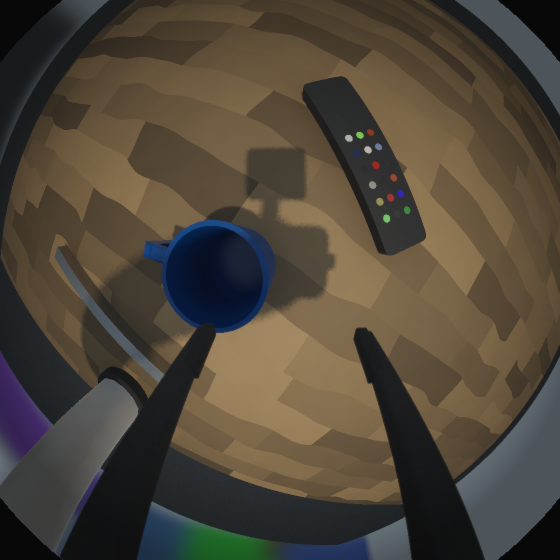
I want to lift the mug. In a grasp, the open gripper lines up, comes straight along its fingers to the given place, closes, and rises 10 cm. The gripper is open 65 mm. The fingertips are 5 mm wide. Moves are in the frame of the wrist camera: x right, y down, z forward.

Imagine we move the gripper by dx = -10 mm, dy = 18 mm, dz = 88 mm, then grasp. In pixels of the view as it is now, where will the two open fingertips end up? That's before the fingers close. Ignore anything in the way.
[234, 327] and [308, 329]

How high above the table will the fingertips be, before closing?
28 mm

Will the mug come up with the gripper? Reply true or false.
false

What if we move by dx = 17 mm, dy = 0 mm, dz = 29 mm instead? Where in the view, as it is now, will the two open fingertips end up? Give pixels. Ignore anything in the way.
[257, 319] and [364, 321]

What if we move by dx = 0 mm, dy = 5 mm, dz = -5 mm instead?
[212, 343] and [356, 347]
